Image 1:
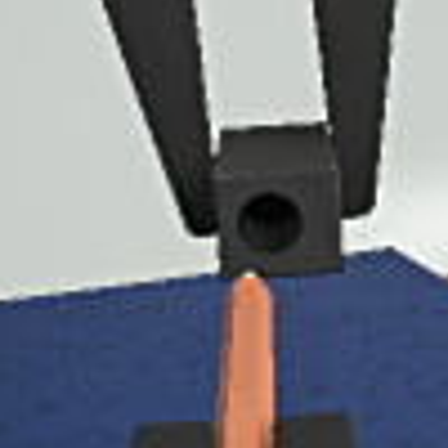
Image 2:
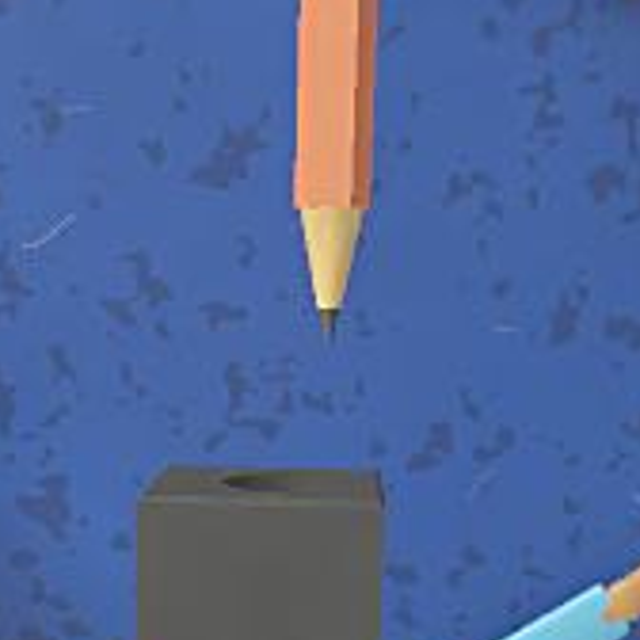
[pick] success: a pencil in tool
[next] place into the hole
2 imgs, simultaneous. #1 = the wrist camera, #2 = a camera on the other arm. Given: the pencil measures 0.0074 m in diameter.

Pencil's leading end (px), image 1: (249, 272)
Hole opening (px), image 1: (269, 224)
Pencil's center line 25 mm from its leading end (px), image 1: (247, 322)
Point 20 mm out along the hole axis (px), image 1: (270, 253)
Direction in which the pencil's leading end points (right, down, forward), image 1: [-0.01, -0.20, 0.98]
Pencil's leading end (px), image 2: (327, 341)
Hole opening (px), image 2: (283, 482)
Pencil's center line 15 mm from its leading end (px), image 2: (332, 185)
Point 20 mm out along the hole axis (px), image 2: (288, 276)
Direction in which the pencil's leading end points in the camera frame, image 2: [-0.02, 0.97, 0.25]
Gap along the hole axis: 14 mm
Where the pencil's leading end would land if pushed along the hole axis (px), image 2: (323, 476)
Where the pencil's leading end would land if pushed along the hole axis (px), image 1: (250, 250)
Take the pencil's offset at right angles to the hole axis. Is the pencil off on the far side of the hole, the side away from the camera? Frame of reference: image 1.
Yes
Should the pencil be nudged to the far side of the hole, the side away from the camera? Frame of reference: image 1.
No
